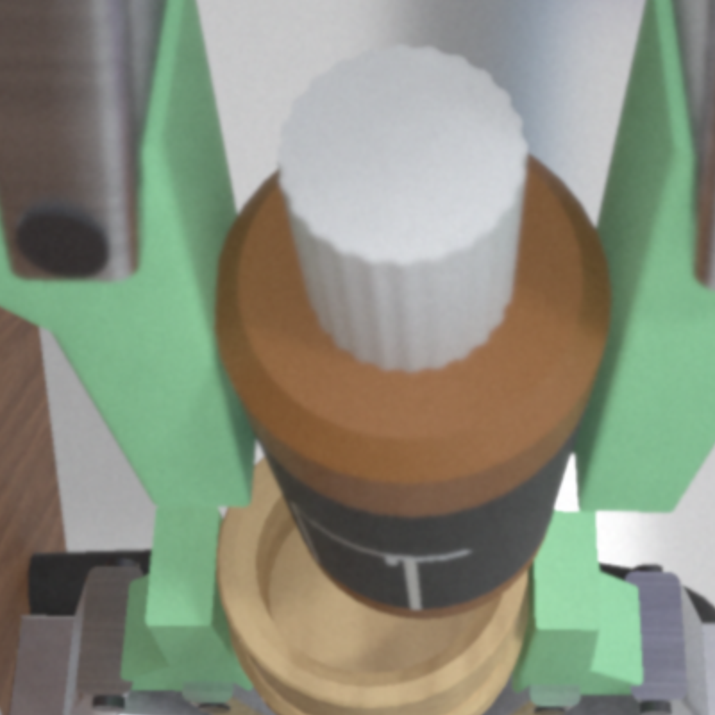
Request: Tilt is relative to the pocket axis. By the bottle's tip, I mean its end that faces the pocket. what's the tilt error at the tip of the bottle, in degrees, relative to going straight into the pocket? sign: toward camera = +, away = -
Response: -4°
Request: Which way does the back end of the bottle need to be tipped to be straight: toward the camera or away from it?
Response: The back end needs to be tipped away from the camera.
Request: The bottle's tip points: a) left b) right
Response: b
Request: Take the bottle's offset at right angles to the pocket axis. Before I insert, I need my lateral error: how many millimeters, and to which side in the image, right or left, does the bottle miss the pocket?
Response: 5.7 mm, right
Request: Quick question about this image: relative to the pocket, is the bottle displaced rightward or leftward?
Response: It's displaced rightward.
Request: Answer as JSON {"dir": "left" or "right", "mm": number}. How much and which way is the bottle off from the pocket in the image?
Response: {"dir": "right", "mm": 5.7}
